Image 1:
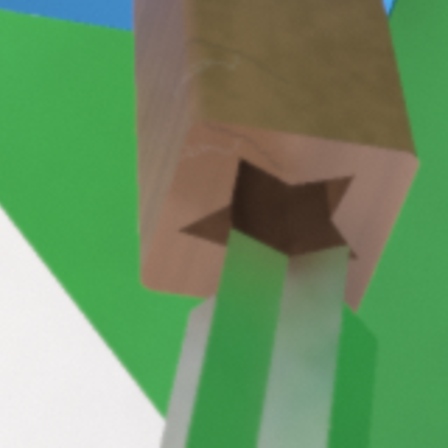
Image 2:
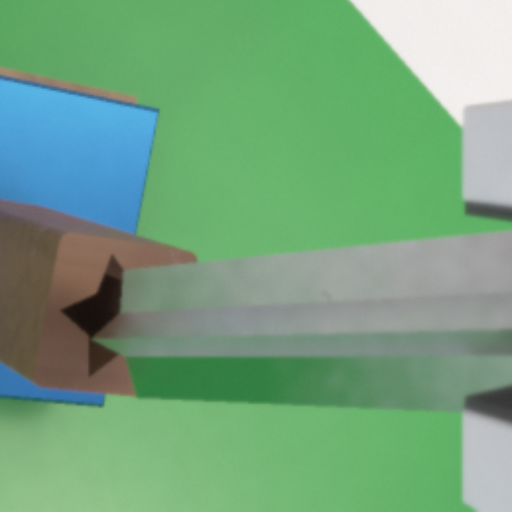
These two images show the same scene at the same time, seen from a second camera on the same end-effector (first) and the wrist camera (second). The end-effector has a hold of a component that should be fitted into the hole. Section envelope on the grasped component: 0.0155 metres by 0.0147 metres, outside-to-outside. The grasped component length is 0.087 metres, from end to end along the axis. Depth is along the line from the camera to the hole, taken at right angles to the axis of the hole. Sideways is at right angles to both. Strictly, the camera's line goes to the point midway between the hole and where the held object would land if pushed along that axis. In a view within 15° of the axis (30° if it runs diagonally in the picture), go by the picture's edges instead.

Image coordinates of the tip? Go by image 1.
[285, 301]

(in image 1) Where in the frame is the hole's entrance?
[276, 223]

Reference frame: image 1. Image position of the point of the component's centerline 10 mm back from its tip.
[271, 387]

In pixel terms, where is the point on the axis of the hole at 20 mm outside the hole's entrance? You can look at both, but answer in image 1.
[298, 418]

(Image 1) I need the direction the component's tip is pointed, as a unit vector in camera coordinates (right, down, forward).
[0.20, -0.41, 0.89]

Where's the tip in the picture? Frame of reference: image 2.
[146, 331]

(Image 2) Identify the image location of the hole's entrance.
[118, 317]

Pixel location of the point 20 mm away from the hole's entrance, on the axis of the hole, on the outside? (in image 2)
[193, 351]

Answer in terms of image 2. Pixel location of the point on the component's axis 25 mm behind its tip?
[276, 327]

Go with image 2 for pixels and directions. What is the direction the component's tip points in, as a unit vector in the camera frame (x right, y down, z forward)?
[-0.56, 0.20, 0.80]

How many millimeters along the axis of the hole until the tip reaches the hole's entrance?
8.4 mm

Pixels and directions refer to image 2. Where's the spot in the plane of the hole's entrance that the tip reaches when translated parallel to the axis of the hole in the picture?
[117, 317]

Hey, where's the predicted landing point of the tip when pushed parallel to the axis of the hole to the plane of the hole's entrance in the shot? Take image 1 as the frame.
[276, 224]

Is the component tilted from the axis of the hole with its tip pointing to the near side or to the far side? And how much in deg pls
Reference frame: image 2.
2° to the near side

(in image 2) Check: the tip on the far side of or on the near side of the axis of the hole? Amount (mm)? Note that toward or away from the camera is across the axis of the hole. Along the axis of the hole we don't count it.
0.1 mm to the near side

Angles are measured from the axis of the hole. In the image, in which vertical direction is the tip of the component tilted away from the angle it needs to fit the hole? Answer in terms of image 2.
Down

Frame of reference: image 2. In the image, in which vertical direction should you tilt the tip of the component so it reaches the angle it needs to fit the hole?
Up

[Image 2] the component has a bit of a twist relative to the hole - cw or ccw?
ccw
